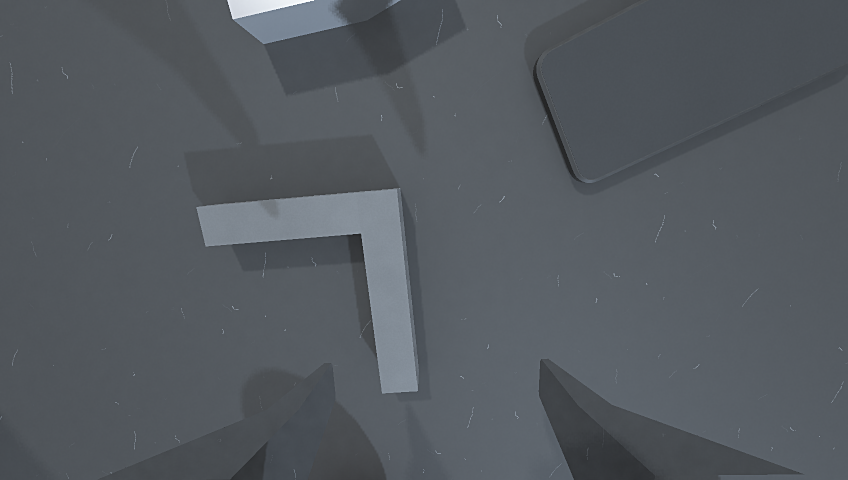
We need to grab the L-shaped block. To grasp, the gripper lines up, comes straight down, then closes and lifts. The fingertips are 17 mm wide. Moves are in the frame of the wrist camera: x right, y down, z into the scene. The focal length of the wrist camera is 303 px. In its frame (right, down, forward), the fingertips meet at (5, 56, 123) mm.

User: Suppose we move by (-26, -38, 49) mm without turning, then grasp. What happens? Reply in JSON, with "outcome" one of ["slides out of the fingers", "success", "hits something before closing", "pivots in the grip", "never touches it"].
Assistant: {"outcome": "success"}

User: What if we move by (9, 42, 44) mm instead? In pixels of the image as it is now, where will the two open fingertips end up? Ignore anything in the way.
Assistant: (374, 419) and (525, 417)

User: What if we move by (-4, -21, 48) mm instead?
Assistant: (351, 303) and (498, 300)
